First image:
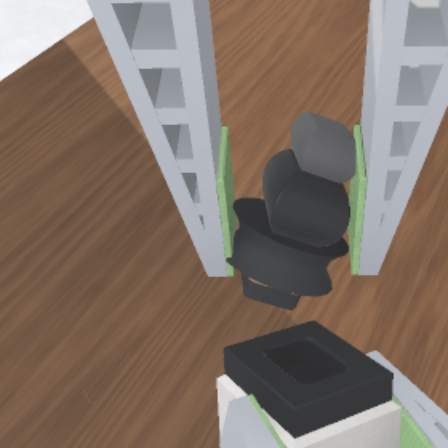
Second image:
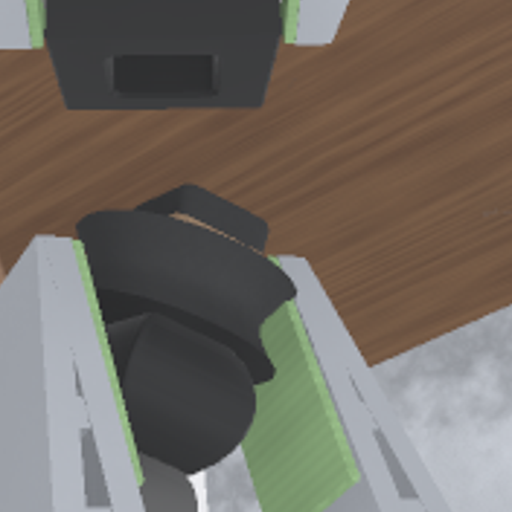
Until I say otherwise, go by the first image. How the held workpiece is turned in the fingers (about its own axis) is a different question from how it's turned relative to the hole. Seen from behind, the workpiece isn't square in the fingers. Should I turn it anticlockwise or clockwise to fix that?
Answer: clockwise
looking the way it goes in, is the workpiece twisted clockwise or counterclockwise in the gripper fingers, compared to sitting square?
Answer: counterclockwise
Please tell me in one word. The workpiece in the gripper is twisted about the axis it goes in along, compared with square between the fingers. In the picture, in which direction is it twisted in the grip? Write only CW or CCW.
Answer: CCW
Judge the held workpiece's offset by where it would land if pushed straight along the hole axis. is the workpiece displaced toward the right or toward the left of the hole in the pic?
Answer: toward the left
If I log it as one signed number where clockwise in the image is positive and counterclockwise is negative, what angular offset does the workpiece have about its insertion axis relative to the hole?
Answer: 26°
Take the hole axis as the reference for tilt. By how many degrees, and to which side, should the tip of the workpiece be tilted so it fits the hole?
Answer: 22° to the right
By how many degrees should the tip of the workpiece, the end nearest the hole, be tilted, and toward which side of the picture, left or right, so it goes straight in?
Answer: 22° to the right
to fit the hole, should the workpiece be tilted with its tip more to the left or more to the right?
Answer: right
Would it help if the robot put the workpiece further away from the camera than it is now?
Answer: No
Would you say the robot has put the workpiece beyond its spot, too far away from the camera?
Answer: Yes
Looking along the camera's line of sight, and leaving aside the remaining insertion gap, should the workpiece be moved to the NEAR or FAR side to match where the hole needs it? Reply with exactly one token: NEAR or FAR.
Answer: NEAR
